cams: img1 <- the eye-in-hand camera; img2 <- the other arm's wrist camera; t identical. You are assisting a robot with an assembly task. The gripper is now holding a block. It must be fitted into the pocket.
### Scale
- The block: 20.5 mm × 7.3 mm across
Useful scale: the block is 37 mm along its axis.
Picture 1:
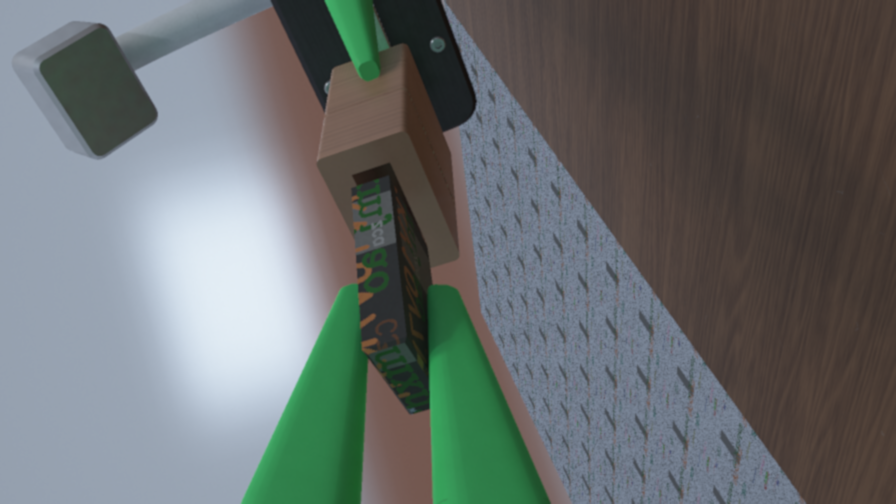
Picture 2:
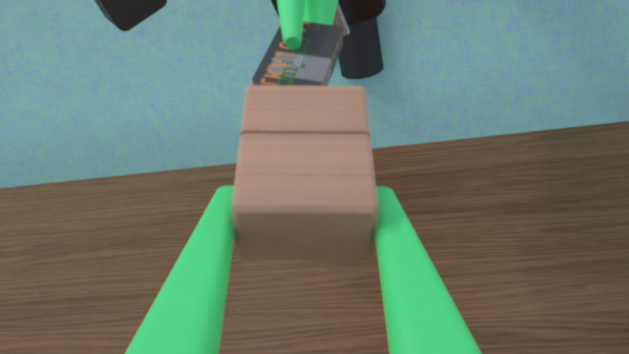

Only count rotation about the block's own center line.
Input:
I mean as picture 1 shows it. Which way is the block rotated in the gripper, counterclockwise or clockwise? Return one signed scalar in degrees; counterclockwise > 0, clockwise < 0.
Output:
+21
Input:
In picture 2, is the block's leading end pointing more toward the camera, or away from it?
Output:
toward
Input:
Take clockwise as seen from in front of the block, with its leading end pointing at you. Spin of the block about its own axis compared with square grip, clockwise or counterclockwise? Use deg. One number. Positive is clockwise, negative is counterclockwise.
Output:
+21
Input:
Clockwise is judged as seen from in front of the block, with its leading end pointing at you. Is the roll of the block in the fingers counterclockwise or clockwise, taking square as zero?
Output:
clockwise
